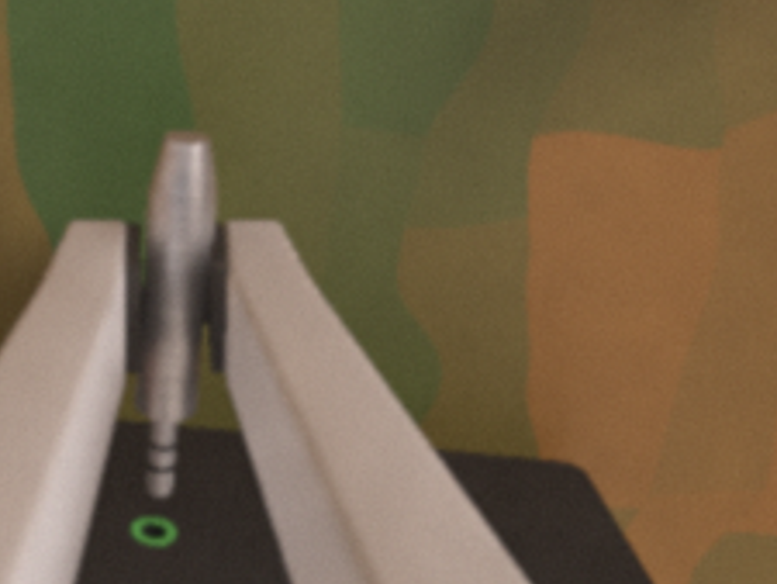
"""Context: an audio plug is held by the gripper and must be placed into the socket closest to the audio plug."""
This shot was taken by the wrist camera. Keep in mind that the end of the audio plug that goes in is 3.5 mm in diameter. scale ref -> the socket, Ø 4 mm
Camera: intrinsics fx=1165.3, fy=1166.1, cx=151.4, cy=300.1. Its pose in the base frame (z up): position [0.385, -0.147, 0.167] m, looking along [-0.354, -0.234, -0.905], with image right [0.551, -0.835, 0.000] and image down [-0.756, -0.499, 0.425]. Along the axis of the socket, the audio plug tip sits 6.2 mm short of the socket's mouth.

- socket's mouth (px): (153, 531)
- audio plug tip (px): (158, 492)
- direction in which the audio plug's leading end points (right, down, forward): [-0.07, 0.91, 0.41]
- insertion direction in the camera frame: [-0.11, 0.90, 0.42]
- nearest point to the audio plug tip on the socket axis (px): (158, 494)
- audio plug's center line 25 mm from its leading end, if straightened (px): (179, 333)
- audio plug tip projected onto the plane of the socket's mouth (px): (153, 528)
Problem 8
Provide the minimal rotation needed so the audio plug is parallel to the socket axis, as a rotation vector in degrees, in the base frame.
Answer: [0, -1, -2]
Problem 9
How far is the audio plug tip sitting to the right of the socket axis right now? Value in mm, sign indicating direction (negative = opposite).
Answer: 0
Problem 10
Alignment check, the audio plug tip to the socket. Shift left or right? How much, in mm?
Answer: 0 mm
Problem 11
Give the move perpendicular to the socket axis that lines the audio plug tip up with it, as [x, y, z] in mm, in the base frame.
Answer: [0.0, 0.0, 0.5]
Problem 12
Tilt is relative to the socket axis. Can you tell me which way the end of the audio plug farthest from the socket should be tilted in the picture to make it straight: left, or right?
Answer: Right
